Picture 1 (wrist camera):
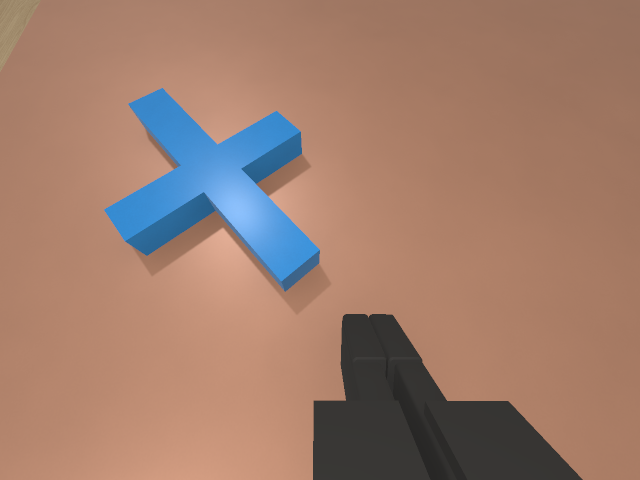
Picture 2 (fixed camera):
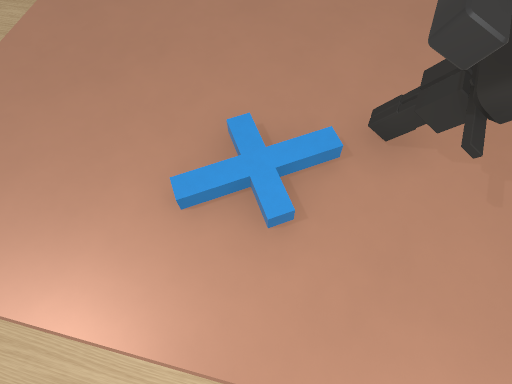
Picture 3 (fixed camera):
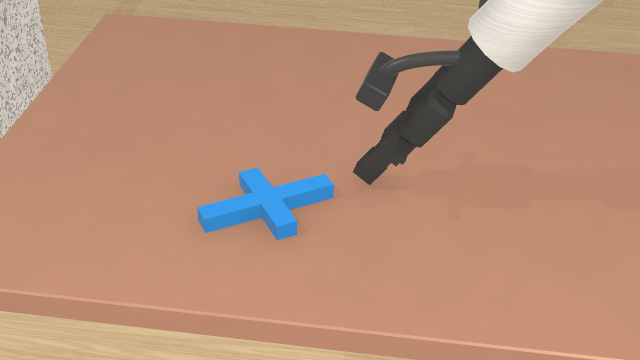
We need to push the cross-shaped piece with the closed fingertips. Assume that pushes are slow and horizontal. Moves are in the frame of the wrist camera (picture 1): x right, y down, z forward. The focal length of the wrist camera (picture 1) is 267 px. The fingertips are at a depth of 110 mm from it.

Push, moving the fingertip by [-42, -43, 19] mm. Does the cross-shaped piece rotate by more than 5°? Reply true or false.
false
